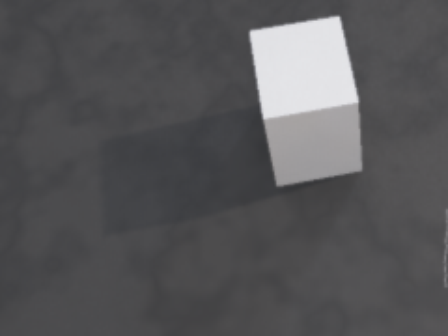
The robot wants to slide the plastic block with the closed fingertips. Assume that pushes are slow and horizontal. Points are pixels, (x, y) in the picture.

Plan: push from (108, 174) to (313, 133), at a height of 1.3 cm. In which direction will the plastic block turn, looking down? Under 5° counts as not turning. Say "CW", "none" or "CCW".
CCW
